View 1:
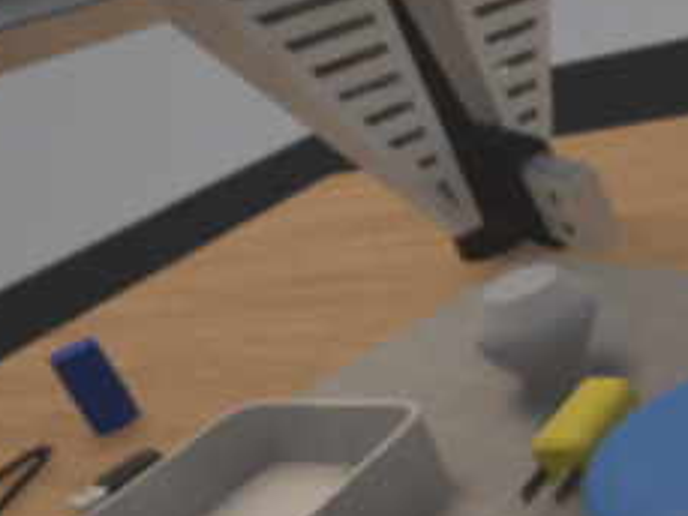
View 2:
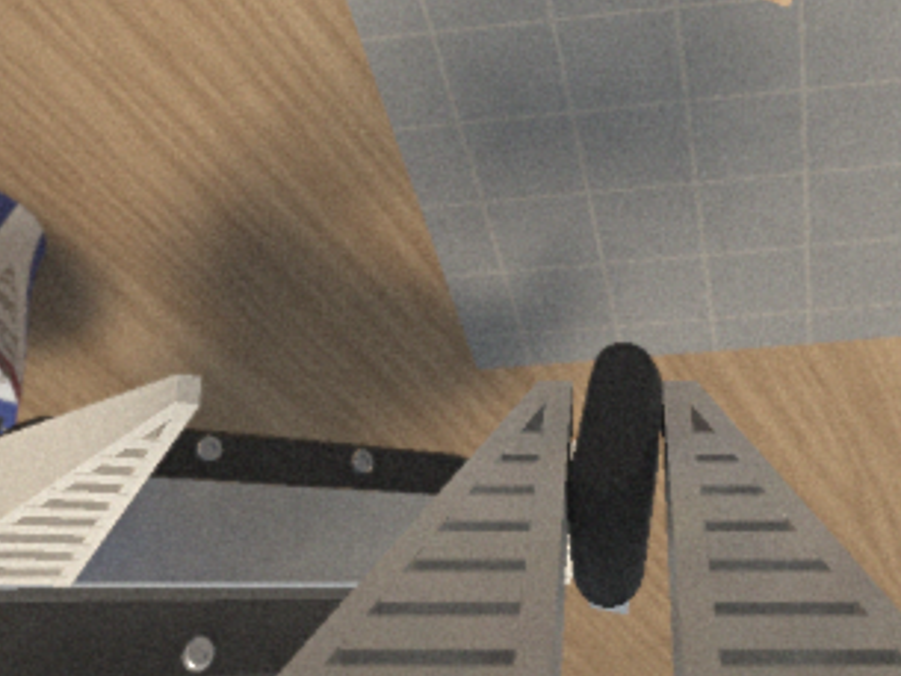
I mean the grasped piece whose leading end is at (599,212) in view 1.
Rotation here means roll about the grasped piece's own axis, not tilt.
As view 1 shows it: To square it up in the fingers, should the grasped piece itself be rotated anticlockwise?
no
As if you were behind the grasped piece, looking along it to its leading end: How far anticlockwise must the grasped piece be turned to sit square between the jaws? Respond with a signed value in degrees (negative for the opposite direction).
10
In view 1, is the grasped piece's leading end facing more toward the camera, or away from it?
toward
